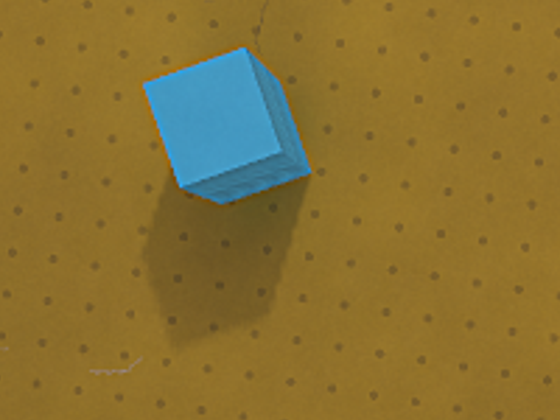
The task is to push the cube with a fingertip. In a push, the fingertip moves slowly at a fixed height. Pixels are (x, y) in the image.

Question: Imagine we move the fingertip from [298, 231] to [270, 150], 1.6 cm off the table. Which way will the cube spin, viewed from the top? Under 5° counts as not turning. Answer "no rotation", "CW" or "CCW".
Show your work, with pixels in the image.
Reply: In the image, it goes mostly up.
The center of mass is at [232, 131]. Projected to the push's height, it's at [226, 127].
The push's line passes right of the center of mass.
Pushing up, right of the center of mass, turns it counterclockwise.
Answer: CCW
